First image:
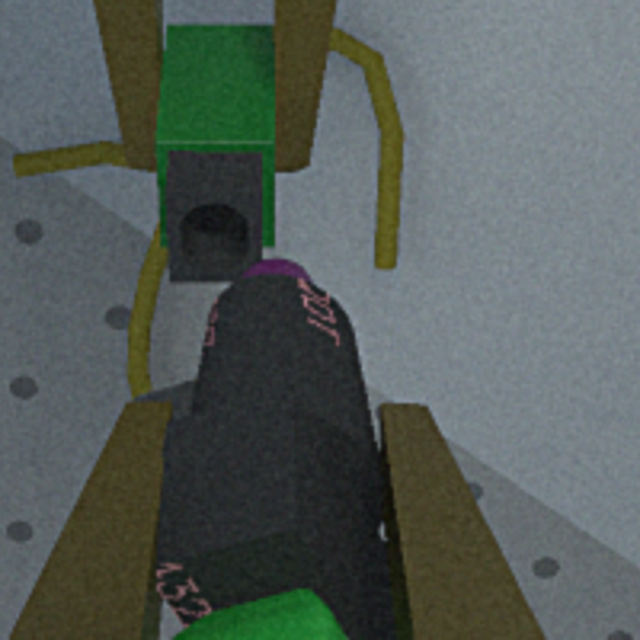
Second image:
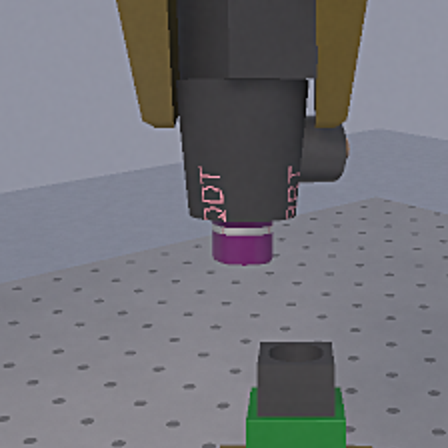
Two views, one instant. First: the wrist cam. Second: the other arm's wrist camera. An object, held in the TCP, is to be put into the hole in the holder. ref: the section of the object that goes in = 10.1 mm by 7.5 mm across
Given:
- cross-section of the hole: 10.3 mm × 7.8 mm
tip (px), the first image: [281, 292]
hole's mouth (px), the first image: [214, 238]
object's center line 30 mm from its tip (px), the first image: [284, 539]
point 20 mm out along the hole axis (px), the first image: [208, 373]
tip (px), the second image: [242, 259]
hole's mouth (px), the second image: [295, 352]
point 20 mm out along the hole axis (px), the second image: [295, 215]
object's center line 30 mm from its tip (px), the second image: [241, 43]
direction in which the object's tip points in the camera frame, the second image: [0.00, 1.00, 0.03]
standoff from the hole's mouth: 14 mm
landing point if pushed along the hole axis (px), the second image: [242, 363]
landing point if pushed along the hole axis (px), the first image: [280, 199]
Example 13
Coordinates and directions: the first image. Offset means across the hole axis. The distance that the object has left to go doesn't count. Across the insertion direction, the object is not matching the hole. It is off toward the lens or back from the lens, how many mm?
Toward the lens, 6 mm.
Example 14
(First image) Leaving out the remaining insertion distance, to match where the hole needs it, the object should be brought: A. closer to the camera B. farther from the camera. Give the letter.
B
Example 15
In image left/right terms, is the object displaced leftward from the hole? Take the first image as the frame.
No
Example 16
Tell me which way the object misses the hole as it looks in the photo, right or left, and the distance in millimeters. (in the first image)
Right, 7 millimeters
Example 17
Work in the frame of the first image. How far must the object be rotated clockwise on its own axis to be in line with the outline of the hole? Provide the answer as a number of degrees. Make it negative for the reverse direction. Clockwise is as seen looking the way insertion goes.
22.9
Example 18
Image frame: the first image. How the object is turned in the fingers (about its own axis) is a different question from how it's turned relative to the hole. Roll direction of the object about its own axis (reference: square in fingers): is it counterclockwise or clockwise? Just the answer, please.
counterclockwise
